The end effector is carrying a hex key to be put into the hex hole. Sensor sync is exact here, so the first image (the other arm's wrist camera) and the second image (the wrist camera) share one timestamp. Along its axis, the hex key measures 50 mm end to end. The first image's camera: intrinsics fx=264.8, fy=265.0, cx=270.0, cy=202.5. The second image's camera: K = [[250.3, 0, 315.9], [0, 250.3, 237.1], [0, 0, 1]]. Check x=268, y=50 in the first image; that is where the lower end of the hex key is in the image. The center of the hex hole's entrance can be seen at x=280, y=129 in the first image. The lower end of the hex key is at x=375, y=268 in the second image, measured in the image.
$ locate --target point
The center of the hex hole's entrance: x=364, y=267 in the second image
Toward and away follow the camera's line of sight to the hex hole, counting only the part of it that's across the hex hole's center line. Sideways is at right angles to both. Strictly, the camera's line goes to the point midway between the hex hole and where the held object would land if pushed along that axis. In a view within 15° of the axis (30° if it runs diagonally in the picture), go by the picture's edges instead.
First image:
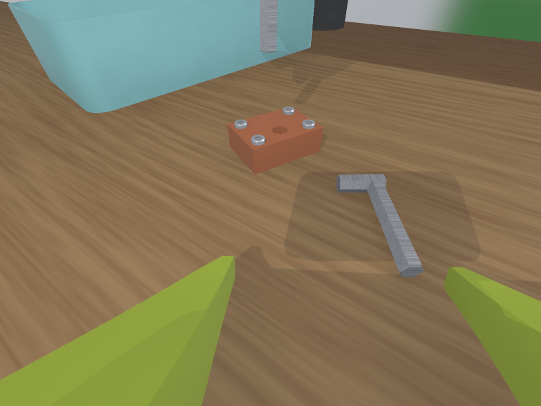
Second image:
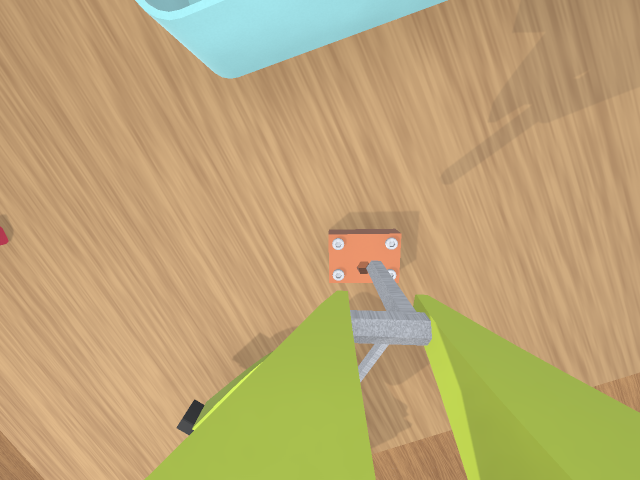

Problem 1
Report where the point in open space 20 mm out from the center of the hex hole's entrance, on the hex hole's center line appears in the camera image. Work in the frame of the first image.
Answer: x=280, y=90

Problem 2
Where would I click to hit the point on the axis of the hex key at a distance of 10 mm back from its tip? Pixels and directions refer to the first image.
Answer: x=268, y=24

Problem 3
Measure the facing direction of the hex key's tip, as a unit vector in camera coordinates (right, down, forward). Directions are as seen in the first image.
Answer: [-0.02, 0.74, 0.68]

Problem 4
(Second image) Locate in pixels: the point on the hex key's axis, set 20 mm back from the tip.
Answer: x=386, y=287

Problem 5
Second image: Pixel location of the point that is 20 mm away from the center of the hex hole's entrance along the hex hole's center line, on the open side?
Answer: x=368, y=281

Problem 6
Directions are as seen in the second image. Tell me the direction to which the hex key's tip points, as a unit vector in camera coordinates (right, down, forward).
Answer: [0.03, -0.23, 0.97]

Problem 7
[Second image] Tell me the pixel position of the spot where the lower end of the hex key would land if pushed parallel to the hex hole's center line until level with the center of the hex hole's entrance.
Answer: x=365, y=247

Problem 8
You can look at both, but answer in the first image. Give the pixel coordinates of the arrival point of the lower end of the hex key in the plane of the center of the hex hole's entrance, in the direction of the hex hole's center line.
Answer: x=269, y=120

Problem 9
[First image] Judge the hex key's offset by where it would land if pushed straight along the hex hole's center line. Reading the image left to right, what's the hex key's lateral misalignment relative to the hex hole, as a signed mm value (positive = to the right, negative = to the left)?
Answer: -6 mm

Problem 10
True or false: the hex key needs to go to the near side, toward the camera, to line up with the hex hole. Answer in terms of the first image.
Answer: True

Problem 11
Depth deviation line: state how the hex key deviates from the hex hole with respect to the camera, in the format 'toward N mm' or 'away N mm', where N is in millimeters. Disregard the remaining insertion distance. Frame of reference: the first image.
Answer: away 11 mm

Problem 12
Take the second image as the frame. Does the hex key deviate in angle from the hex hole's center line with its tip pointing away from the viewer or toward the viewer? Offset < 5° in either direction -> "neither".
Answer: neither
